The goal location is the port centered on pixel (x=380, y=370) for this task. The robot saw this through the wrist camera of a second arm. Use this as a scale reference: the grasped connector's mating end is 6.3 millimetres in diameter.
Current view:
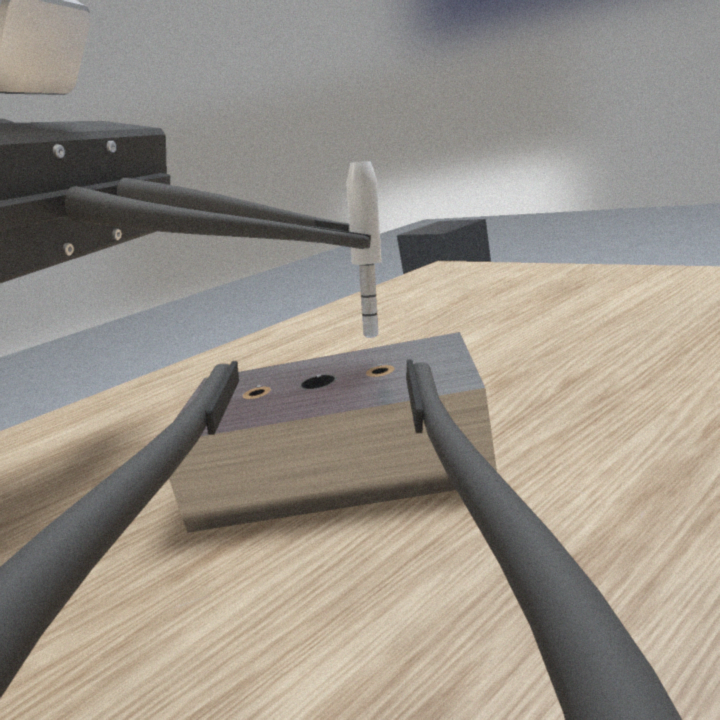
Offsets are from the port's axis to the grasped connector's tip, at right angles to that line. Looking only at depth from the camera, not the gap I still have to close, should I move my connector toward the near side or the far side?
Toward the near side.
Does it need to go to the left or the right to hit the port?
right
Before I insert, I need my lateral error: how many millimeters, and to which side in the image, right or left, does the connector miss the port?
0.9 mm, left
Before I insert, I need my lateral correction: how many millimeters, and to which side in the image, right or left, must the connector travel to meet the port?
0.9 mm, right
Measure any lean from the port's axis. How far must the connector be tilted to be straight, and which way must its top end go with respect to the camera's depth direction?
4 degrees, top end toward the camera
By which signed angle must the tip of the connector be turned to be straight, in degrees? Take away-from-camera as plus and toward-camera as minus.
+4°
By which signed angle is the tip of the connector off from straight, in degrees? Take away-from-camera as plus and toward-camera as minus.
-4°
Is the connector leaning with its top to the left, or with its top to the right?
Top to the right
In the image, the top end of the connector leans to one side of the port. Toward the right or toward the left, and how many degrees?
Toward the right, 8°
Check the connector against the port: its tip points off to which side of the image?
Left
